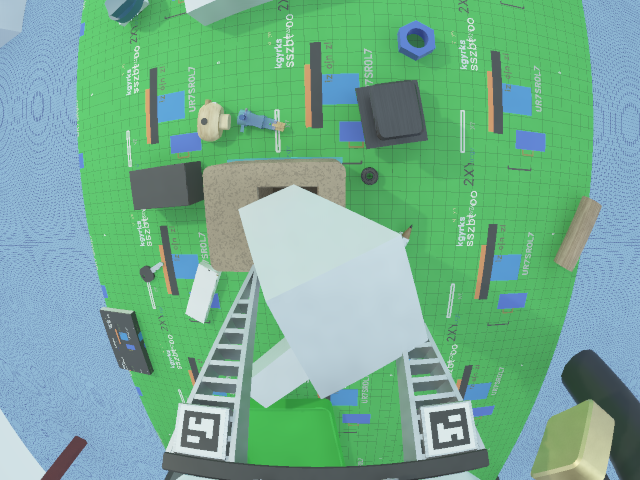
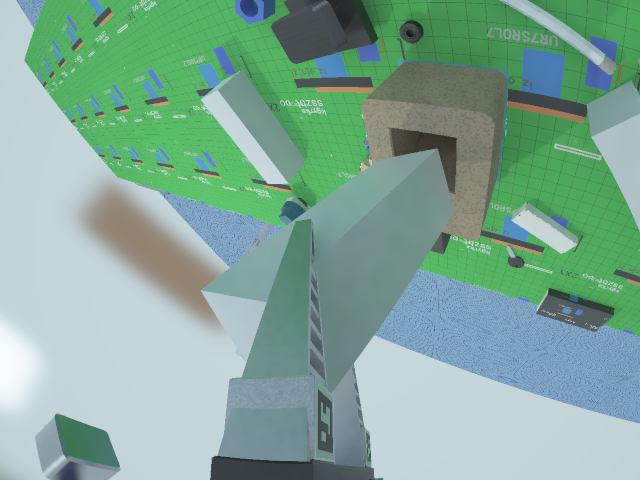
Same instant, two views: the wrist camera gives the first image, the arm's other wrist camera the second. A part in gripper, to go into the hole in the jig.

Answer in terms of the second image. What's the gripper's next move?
Tilt the part's back end 8 degrees right and 16 degrees away from the camera, pivoting on its tip. Turn it 21 degrees clockwise, as seen from its back end. Shift the part 3.2 mm left and 4.8 mm toward the camera. Then slide it straight in.

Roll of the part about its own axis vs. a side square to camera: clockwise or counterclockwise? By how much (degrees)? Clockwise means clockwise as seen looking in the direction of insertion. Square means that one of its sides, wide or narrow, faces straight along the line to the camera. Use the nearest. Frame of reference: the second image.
34 degrees clockwise

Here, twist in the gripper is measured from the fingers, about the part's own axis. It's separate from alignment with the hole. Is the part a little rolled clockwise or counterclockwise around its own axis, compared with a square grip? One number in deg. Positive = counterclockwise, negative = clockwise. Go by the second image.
+21
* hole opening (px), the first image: (288, 216)
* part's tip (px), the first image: (277, 223)
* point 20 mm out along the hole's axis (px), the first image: (285, 222)
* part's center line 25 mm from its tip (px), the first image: (284, 231)
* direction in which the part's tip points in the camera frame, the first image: [-0.31, -0.27, 0.91]
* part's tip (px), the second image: (416, 184)
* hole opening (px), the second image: (423, 161)
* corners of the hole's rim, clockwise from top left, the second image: (390, 128), (456, 138), (454, 193), (396, 180)
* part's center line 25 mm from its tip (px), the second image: (401, 200)
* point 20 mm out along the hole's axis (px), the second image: (413, 179)
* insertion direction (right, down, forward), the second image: [0.51, -0.73, 0.47]
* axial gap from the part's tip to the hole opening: 18.5 mm
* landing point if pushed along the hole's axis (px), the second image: (425, 168)
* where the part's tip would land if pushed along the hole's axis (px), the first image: (280, 217)
